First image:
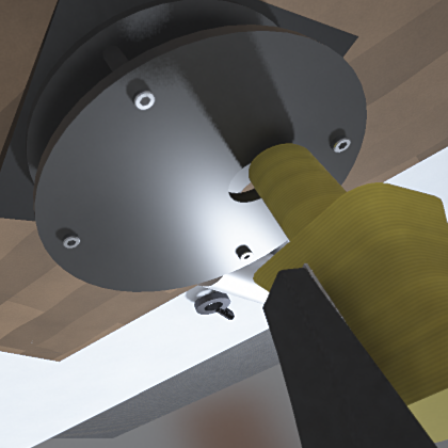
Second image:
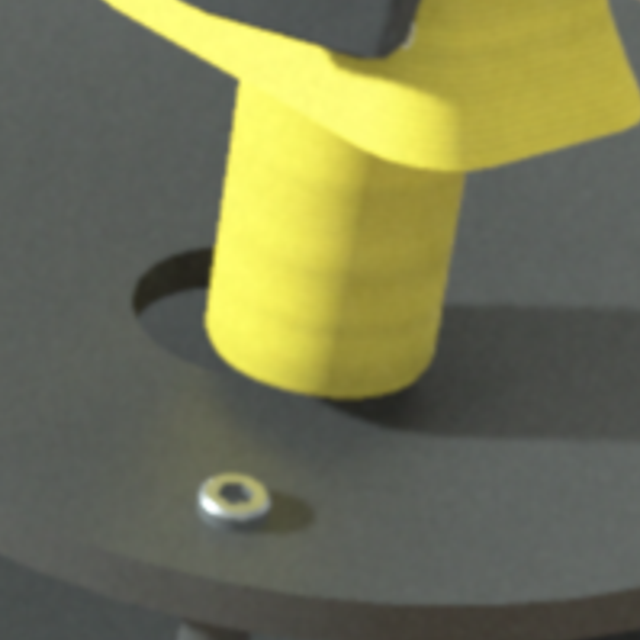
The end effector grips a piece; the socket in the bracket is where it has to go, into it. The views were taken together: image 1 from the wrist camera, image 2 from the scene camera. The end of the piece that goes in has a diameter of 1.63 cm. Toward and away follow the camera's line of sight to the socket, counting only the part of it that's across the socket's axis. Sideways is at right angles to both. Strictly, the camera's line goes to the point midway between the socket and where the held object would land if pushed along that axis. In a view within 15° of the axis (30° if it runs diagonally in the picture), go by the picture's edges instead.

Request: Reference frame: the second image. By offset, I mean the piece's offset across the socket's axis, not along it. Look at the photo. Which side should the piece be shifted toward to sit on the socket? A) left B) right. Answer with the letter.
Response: A

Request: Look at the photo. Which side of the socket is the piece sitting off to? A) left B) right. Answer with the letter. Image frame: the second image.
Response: B

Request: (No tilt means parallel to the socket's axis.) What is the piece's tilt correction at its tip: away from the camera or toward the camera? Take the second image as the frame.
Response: The tip needs 7° away from the camera.

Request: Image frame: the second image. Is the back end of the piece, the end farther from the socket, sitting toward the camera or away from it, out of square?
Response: Away from it

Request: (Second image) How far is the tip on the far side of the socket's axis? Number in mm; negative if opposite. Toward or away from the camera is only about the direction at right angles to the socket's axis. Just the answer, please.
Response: -5.5

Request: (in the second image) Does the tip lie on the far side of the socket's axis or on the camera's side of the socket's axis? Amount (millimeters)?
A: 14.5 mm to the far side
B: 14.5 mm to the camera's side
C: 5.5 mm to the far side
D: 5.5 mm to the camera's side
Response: D
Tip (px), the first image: (277, 165)
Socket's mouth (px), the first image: (256, 181)
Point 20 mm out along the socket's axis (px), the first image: (311, 244)
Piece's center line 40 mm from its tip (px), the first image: (410, 335)
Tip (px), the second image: (318, 343)
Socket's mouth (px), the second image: (245, 310)
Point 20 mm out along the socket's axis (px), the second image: (278, 74)
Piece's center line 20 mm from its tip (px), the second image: (359, 87)
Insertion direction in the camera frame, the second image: [-0.11, 0.80, 0.59]
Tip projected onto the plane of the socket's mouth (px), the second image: (315, 364)
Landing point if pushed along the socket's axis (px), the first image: (273, 160)

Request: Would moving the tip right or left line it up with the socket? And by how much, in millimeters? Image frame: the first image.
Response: Left, 7.1 mm

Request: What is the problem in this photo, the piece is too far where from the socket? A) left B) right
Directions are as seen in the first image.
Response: B

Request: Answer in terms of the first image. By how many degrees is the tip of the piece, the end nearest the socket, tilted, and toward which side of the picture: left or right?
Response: 7° to the right

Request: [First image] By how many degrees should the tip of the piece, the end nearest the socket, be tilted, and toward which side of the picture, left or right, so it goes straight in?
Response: 7° to the left
